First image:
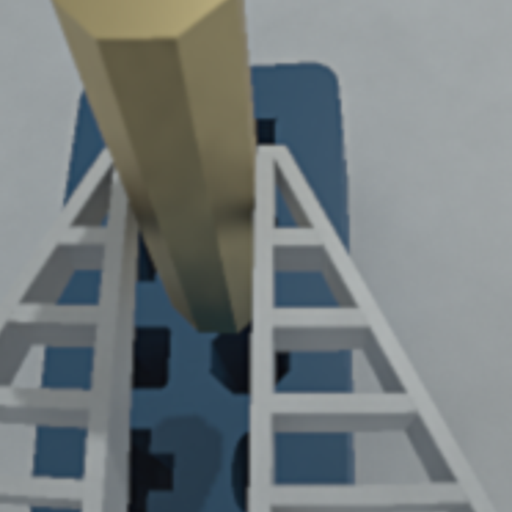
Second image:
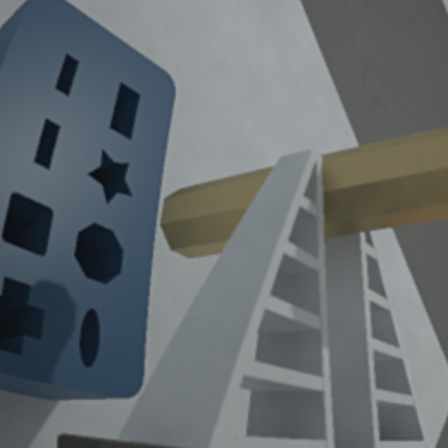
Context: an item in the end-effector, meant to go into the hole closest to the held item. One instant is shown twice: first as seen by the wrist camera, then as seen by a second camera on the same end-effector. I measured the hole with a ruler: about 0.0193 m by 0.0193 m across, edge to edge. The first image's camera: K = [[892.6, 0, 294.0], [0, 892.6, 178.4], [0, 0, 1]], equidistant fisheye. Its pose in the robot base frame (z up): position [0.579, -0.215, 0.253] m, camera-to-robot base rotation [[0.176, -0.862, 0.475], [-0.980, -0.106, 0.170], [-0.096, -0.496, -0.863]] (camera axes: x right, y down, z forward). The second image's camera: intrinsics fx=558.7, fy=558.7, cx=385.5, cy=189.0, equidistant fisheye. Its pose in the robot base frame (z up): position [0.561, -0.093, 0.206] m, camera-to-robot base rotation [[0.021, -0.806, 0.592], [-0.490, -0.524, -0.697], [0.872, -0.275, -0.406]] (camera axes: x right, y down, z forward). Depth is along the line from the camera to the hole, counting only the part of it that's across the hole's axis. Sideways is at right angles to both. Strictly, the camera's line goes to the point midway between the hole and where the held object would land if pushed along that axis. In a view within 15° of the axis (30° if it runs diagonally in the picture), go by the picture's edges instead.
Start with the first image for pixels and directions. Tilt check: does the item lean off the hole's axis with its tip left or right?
left

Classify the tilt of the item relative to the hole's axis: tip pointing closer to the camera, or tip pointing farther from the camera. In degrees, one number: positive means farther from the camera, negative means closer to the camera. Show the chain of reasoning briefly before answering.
If it were straight, the item would be seen about 25° from end-on
It's seen about 19° from end-on
Its tail end leans 25 - 19 = 6° closer to the camera, so its tip points farther from the camera
So: 6
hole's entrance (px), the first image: (250, 355)
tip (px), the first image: (219, 287)
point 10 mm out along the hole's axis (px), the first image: (244, 341)
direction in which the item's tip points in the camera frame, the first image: [0.00, 0.43, 0.90]
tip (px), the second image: (184, 223)
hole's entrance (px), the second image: (99, 253)
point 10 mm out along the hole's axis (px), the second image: (116, 246)
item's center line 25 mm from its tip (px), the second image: (255, 209)
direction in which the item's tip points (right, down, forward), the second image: [-0.92, 0.17, 0.36]
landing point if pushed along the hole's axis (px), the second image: (99, 254)
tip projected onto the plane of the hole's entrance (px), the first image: (250, 357)
